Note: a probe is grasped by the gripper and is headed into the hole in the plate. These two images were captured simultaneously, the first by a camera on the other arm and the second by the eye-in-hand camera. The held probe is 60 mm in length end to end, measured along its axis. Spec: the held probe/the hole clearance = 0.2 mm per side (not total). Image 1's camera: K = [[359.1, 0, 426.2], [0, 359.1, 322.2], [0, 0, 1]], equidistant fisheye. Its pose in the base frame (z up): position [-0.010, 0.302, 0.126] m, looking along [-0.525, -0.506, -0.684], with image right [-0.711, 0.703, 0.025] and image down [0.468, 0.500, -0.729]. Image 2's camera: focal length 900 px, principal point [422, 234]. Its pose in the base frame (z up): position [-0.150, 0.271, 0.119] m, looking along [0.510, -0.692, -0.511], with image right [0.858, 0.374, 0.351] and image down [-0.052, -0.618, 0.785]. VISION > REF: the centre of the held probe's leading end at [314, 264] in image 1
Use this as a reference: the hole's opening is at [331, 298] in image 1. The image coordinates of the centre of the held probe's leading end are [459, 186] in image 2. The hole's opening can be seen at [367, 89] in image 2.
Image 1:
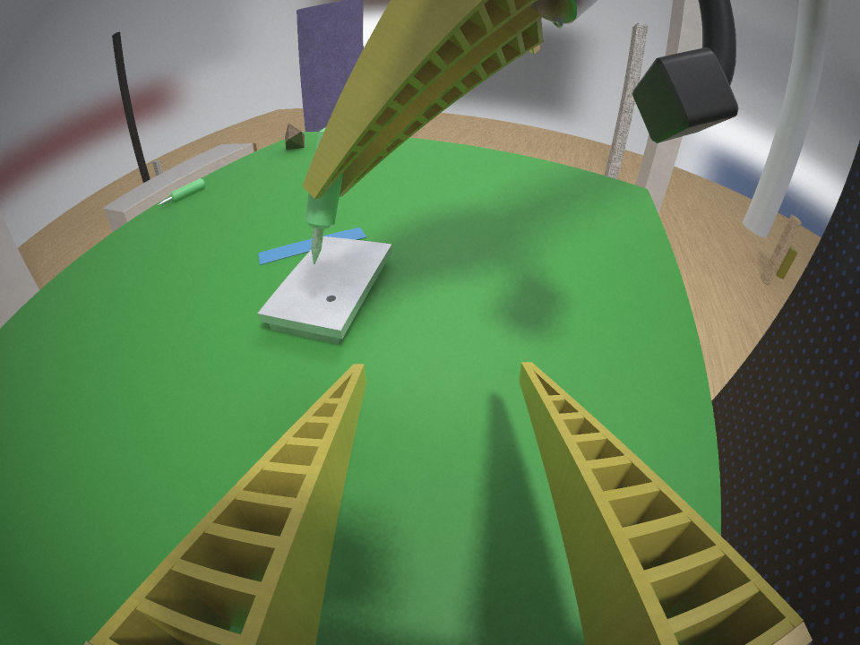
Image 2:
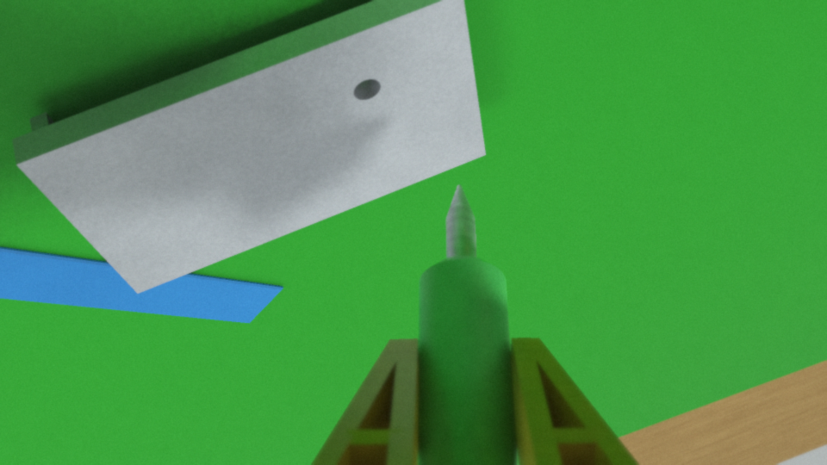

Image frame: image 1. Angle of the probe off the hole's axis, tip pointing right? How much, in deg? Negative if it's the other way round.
-17
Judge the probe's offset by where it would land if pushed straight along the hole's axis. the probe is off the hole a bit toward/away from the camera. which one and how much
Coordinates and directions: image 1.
toward, 5.7 mm
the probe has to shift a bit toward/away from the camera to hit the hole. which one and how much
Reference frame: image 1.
away, 5.7 mm
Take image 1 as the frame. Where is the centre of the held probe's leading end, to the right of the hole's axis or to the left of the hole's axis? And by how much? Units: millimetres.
4.9 mm left
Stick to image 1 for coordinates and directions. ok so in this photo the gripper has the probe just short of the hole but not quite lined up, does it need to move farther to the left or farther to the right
farther to the right
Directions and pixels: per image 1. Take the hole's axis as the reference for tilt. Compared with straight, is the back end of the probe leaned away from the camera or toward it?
Away from the camera
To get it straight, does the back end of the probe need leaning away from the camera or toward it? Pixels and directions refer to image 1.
Toward the camera
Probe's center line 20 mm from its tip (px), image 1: [319, 221]
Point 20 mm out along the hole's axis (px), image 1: [325, 265]
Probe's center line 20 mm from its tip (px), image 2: [462, 286]
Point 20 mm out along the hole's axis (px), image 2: [405, 173]
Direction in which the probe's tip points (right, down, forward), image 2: [0.00, -0.80, 0.60]
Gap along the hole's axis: 25.8 mm
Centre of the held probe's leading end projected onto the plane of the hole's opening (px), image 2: [406, 78]
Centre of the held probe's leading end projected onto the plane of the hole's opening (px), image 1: [323, 307]
